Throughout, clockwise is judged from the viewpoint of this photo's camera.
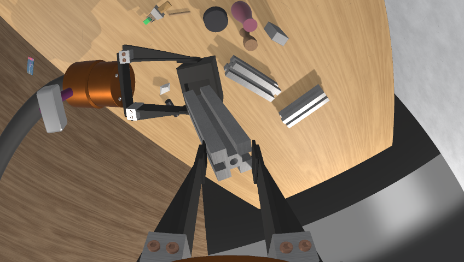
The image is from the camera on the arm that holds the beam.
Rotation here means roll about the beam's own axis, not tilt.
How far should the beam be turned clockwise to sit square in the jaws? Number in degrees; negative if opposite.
8
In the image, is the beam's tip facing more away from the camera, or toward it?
away
